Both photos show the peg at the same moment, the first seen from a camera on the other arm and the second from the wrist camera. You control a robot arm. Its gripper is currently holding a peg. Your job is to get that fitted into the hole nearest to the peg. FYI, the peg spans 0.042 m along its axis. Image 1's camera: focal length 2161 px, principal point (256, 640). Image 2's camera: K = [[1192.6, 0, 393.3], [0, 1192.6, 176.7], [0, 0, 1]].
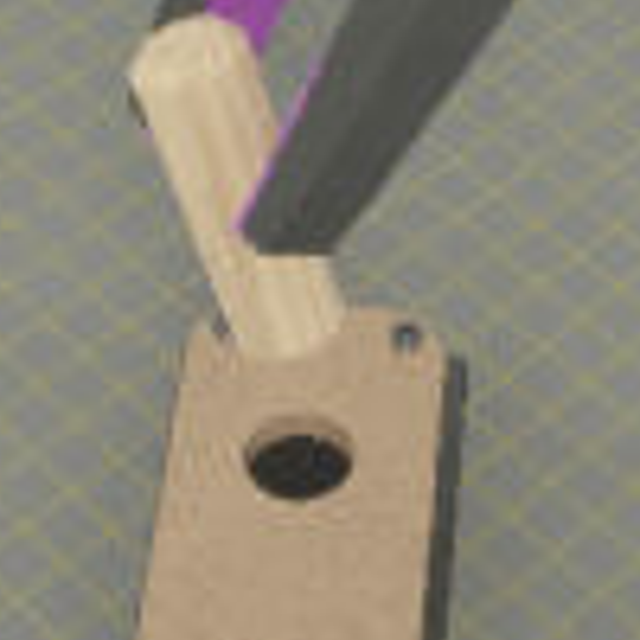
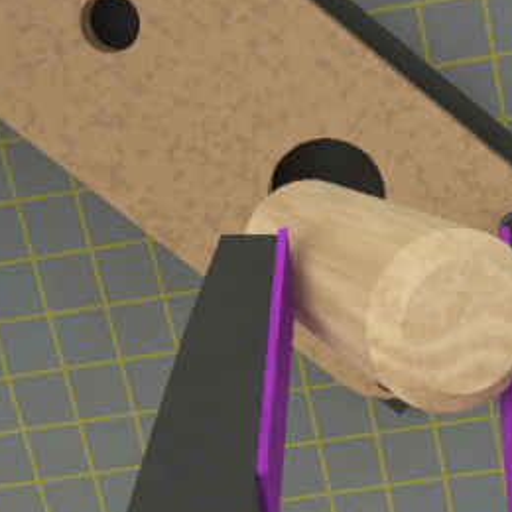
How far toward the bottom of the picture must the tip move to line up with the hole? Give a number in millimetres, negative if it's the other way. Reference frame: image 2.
0.7

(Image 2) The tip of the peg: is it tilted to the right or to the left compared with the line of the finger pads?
left

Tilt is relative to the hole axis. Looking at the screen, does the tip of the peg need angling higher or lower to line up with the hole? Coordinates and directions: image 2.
Higher

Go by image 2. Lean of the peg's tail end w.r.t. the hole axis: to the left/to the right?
right

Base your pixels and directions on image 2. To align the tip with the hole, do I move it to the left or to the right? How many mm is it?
right, 1.0 mm

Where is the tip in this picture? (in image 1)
(294, 336)

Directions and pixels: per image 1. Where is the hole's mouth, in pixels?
(298, 456)

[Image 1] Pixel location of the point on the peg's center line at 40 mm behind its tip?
(189, 58)

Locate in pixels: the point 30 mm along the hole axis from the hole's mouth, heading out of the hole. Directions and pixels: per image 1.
(293, 309)

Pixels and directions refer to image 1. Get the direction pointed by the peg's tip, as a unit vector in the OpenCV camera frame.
[0.31, 0.69, 0.65]

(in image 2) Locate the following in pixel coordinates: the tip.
(303, 243)

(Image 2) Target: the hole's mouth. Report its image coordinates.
(326, 196)

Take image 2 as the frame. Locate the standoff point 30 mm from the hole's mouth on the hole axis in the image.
(310, 259)

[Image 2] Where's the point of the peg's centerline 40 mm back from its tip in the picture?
(453, 320)

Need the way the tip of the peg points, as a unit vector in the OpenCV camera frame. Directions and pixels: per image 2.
[-0.35, -0.09, 0.93]

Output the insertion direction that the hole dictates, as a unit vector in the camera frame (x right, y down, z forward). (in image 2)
[0.00, -0.20, 0.98]

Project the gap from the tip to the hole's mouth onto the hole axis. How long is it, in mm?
26.2 mm

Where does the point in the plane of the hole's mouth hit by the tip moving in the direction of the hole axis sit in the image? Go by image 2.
(318, 191)

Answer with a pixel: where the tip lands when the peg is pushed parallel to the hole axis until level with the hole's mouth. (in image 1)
(298, 463)

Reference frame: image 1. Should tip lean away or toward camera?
away

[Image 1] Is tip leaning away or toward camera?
toward
